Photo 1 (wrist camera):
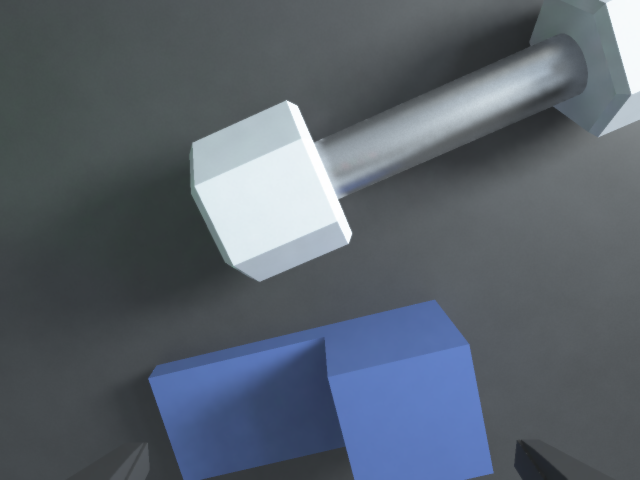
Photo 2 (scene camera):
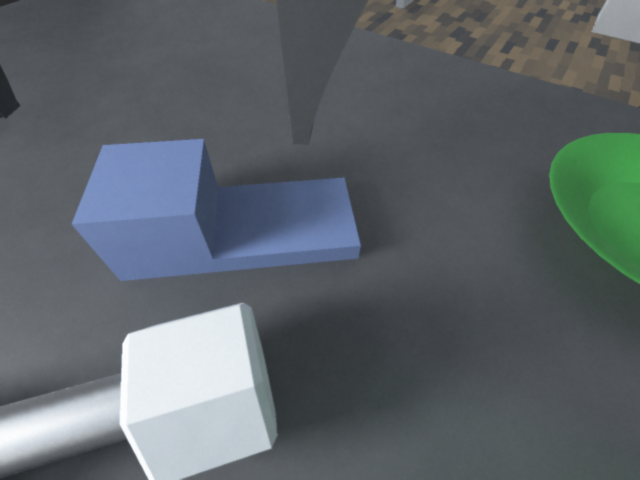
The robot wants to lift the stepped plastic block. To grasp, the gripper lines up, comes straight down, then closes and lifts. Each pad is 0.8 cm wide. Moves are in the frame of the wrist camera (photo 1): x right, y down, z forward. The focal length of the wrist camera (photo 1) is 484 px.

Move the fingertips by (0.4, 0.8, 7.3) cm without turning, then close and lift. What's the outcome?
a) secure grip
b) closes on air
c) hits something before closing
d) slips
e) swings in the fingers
c

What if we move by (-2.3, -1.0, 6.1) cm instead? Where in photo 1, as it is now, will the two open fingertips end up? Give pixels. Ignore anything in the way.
(146, 362) and (396, 361)

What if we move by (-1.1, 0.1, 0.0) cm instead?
(106, 460) and (473, 456)

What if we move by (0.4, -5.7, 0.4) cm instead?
(169, 244) and (523, 245)

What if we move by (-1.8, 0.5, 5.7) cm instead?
(155, 404) and (410, 402)
